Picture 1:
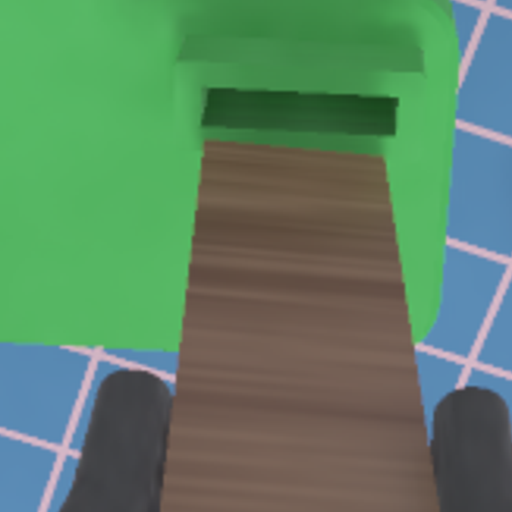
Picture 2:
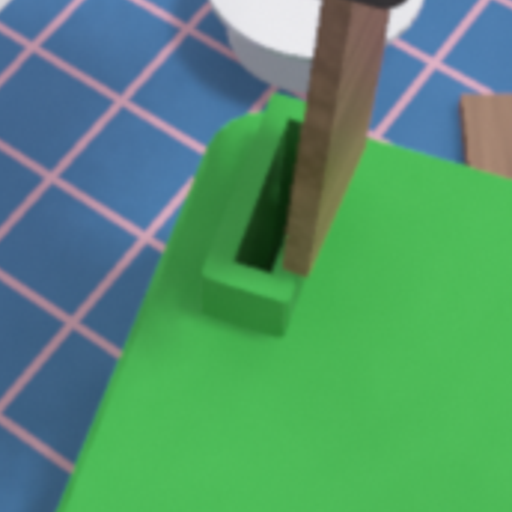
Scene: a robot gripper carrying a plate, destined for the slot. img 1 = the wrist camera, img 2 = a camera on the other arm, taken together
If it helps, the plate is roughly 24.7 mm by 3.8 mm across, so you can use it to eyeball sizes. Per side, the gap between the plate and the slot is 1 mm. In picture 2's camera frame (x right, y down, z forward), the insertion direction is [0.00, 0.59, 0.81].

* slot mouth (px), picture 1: (299, 111)
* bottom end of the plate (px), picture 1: (293, 159)
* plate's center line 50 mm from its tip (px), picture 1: (296, 345)
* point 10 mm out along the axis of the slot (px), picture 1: (296, 140)
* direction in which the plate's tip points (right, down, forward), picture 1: [-0.02, -0.32, 0.95]
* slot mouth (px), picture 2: (280, 193)
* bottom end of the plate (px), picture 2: (324, 207)
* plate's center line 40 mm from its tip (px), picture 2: (354, 29)
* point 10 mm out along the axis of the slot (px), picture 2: (285, 155)
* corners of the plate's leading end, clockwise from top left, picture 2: (340, 140), (365, 148), (307, 279), (281, 269)
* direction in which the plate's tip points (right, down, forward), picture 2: [-0.01, 0.62, 0.79]
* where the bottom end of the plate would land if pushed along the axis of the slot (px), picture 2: (324, 210)
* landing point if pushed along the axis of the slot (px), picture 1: (293, 158)
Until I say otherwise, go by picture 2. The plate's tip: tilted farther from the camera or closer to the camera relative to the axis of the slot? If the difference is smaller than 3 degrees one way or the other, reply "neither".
neither
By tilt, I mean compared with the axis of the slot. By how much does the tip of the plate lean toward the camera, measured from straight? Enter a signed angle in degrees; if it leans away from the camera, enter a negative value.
2°
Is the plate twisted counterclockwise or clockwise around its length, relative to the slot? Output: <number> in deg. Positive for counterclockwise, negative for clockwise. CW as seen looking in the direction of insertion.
-4
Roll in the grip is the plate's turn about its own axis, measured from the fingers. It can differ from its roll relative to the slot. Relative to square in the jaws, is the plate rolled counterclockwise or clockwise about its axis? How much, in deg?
clockwise, 4 degrees
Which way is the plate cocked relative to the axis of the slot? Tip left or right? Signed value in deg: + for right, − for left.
0
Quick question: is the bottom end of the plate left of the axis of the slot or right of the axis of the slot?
right
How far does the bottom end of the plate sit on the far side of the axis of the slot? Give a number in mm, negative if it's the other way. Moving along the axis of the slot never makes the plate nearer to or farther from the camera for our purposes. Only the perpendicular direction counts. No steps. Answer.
-1.7
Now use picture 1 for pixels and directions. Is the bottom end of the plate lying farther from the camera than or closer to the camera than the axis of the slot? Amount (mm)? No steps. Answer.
farther, 6.8 mm
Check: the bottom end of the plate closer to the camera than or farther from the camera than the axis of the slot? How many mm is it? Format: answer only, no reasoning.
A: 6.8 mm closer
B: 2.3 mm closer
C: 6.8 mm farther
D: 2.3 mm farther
C
